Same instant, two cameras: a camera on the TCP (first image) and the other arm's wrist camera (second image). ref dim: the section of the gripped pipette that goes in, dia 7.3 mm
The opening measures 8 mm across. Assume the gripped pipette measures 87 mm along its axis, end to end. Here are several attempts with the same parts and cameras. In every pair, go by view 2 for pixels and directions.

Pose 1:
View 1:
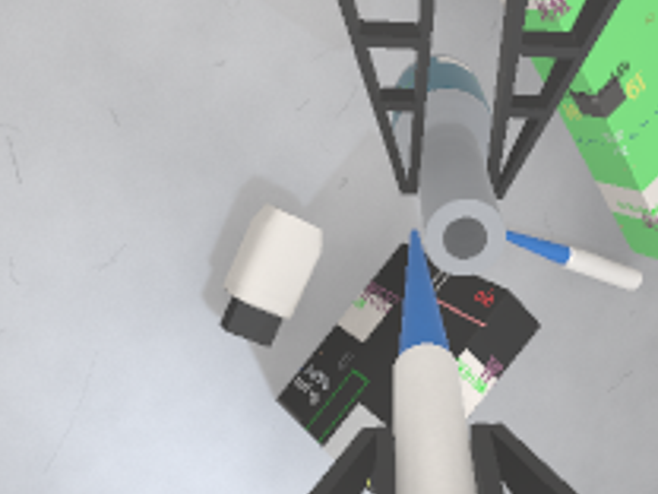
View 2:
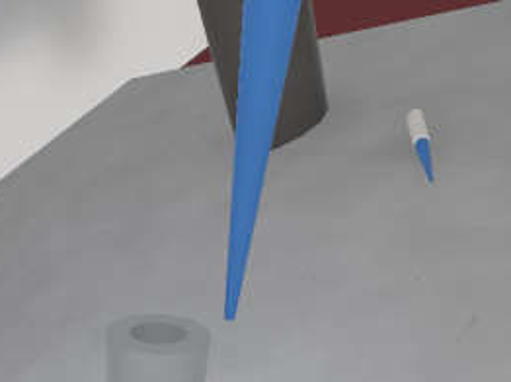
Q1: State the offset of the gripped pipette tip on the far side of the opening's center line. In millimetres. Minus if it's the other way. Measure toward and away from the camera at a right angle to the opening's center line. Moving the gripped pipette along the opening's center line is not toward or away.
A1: -0.4

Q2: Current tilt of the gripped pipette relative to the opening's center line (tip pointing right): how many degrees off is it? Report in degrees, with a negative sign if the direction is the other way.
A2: 0.0

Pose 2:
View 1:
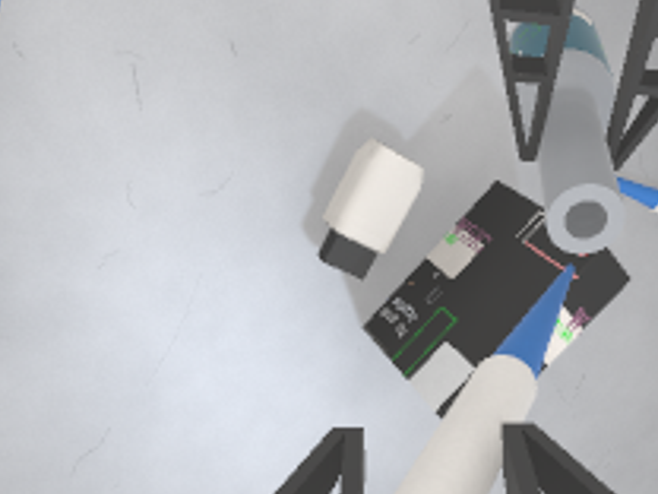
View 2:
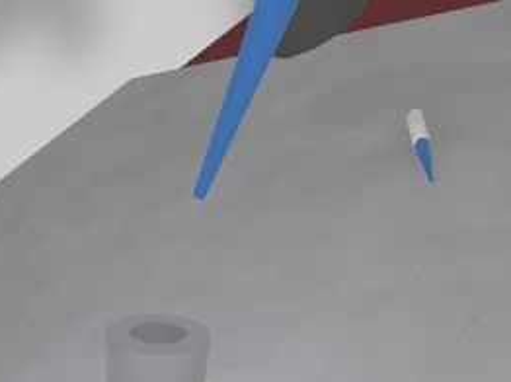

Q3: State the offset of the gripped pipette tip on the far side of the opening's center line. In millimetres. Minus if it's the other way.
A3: +1.1

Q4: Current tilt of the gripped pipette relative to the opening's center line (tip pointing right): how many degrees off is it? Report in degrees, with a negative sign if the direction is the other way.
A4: -18.4
